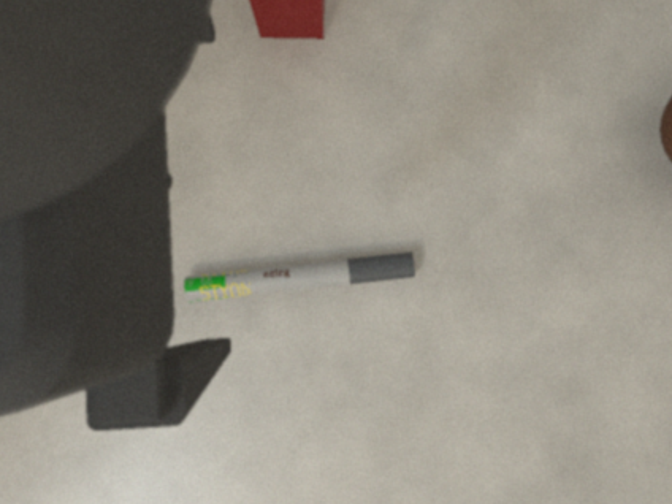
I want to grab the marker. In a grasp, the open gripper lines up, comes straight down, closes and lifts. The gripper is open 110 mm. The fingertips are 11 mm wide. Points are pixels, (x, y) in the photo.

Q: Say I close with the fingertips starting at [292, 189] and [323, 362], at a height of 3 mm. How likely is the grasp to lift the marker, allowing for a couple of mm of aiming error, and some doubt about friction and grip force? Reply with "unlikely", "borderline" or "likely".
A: likely
